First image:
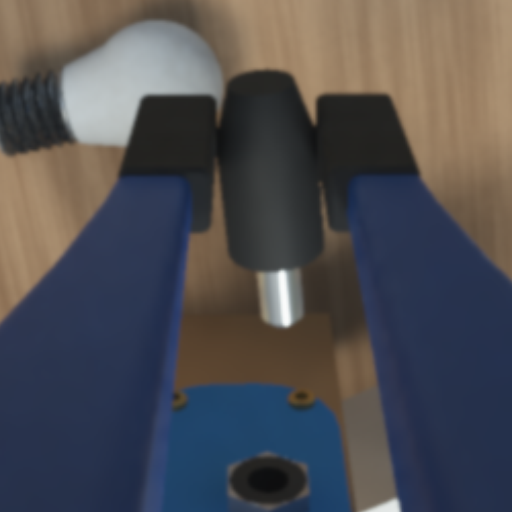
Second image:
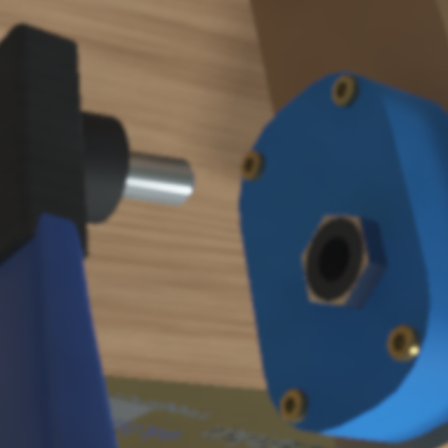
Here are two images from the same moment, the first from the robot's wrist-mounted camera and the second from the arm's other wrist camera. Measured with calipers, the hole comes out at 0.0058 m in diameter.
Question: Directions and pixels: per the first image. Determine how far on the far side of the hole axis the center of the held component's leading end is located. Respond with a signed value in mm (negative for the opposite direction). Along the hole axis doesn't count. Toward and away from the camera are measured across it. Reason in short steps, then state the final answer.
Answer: The first image: tip at x=283, y=318, hole at x=268, y=480
The second image: tip at x=185, y=183, hole at x=334, y=259
Let g be the gap along the axis, d the offset away from the first image's camera, and s the offset to the right in the first image
s ≈ 1.8 mm
In the first image it looks 21.1 mm out along the axis: 0.76 g + 0.65 d = 21.1
In the second image it looks -4.5 mm across the axis (down is positive): -0.83 d - 0.56 s = -4.5
Solving: g = 24.2 mm, d = 4.2 mm
Answer: 4.2

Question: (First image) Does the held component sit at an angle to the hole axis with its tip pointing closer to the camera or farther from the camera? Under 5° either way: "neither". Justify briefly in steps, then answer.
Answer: Tip at x=283, y=318
30 mm back along its center line: x=263, y=108
If it were straight, that would be at x=284, y=102
The difference has a component of 4.6 px closer to the camera
At about 3.01 px/mm, that's 4.6 / 3.01 = 1.5 mm
Its tail end leans asin(1.5 / 30) = 3° that way, so its tip points farther from the camera
Answer: neither

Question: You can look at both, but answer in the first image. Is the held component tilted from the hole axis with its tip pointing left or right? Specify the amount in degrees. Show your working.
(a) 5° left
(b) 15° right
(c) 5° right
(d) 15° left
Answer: Tip at x=283, y=318
30 mm back along its center line: x=263, y=108
If it were straight, that would be at x=284, y=102
The difference has a component of 21.5 px left
At about 8.45 px/mm, that's 21.5 / 8.45 = 2.5 mm
Its tail end leans asin(2.5 / 30) = 5° that way, so its tip points right
Answer: c

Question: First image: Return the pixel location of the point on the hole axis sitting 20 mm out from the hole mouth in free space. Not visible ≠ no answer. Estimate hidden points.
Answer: x=268, y=362

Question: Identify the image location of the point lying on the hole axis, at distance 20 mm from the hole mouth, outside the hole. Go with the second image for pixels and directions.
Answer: x=208, y=229

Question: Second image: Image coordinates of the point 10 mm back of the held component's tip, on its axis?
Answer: x=109, y=171

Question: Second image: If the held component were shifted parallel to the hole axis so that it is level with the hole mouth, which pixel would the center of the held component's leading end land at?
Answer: x=338, y=223

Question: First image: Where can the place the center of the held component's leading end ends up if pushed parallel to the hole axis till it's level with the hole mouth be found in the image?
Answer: x=281, y=461

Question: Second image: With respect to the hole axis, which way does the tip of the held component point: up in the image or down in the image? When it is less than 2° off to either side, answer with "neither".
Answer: up

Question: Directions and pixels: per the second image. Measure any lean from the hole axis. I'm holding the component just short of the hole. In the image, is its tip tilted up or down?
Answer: Up
